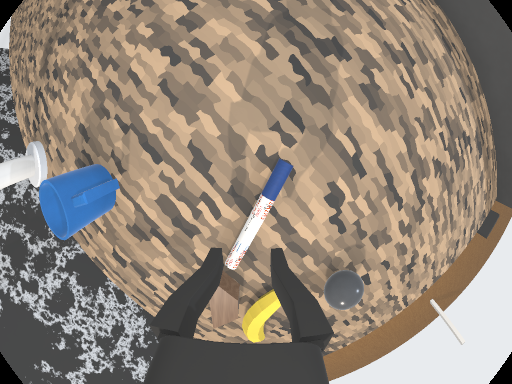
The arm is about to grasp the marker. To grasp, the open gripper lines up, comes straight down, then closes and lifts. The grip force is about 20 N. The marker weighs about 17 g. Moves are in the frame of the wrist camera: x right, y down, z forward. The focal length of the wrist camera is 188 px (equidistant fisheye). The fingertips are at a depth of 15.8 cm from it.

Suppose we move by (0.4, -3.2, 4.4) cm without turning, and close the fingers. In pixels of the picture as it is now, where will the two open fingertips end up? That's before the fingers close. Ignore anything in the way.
(232, 216) and (271, 215)

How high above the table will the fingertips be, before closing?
0.7 cm

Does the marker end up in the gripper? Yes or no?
Yes

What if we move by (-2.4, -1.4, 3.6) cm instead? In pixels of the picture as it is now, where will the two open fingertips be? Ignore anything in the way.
(206, 232) and (244, 233)

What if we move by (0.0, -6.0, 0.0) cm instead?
(221, 189) and (271, 189)

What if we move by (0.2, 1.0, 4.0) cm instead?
(231, 254) and (269, 254)
